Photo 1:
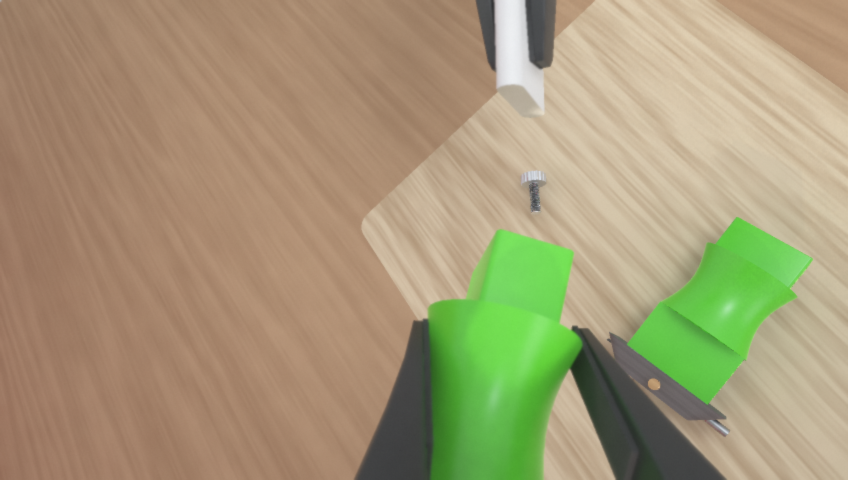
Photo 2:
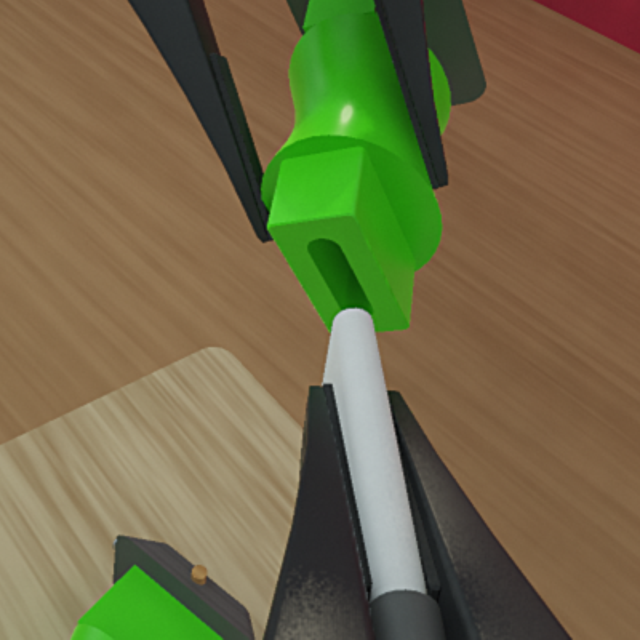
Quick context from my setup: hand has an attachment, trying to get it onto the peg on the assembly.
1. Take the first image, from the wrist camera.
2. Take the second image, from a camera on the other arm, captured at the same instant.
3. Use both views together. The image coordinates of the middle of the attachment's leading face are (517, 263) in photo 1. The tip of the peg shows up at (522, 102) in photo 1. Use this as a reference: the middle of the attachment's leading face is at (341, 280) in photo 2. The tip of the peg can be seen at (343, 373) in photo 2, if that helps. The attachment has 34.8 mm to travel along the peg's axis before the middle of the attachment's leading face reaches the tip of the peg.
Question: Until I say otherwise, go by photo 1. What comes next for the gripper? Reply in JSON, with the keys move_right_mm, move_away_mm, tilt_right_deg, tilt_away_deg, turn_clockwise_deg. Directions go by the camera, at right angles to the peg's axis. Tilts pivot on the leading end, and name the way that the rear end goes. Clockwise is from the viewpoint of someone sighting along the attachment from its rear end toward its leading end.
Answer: {"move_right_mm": 1.9, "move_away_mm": -8.1, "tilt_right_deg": 14, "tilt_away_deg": 17, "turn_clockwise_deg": -27}
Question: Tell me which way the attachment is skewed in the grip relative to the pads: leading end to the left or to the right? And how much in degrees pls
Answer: right, 14 degrees
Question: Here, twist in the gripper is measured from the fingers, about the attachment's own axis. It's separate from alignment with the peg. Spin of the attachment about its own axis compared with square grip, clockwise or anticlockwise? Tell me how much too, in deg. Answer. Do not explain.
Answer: clockwise, 1 degree
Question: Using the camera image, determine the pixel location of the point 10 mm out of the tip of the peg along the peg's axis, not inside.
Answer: (523, 147)
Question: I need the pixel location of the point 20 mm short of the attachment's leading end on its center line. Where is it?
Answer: (497, 348)
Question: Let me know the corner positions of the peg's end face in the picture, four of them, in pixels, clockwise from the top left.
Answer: (493, 87), (520, 82), (546, 115), (523, 118)
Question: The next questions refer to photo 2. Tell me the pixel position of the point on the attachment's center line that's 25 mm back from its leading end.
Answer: (356, 180)
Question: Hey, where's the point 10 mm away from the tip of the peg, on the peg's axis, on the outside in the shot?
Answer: (337, 331)
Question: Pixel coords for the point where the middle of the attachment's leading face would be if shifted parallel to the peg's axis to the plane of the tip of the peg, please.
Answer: (362, 412)
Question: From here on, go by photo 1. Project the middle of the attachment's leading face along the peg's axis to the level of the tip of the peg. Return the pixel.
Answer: (513, 114)
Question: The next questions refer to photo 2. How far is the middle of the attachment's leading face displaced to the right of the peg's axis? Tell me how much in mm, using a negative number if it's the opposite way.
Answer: 1.9
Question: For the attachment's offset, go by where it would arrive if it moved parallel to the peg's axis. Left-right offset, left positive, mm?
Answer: -1.9 mm
